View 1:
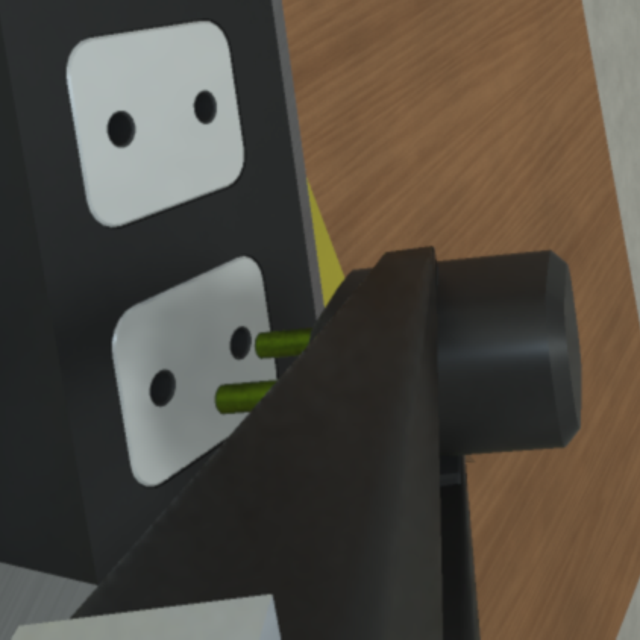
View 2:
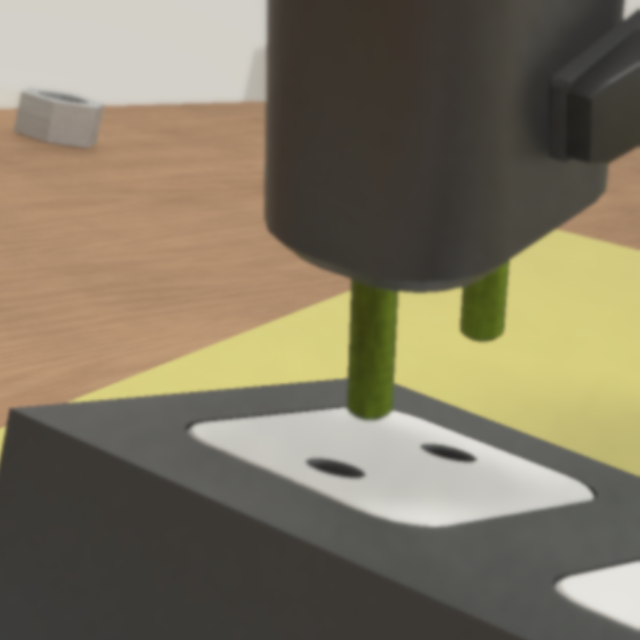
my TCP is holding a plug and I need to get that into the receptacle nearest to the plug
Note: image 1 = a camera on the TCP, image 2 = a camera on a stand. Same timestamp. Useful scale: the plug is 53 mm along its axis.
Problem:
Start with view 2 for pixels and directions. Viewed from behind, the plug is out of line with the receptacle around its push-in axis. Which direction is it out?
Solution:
Counterclockwise
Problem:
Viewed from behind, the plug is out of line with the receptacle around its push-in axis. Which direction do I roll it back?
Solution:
Clockwise
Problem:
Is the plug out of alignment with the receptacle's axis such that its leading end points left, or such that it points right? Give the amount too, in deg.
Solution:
9 degrees right
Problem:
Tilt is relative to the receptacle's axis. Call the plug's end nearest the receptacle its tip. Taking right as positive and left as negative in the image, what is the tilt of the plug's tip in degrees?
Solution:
9°
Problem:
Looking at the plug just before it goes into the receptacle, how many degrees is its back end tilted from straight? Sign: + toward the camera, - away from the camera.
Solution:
+18°
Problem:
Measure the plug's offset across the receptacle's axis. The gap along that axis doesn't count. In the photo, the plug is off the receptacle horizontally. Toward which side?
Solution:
The right side
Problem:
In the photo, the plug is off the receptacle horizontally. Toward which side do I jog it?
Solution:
The left side
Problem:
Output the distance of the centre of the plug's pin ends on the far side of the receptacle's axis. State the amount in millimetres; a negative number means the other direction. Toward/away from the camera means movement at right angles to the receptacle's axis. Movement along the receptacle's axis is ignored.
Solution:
1
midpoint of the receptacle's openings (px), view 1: [203, 364]
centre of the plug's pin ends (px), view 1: [239, 371]
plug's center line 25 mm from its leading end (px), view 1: [392, 357]
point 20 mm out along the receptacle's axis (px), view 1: [302, 373]
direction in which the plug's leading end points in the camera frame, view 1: [-0.98, 0.12, 0.14]
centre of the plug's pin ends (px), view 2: [427, 372]
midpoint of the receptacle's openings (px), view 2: [393, 460]
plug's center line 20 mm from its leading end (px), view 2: [437, 180]
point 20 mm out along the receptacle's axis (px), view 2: [444, 259]
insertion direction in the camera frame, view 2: [-0.19, 0.94, 0.29]
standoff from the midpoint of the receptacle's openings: 9 mm
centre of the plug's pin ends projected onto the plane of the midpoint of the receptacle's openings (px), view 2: [404, 459]
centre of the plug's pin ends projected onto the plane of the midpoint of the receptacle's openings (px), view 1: [196, 367]
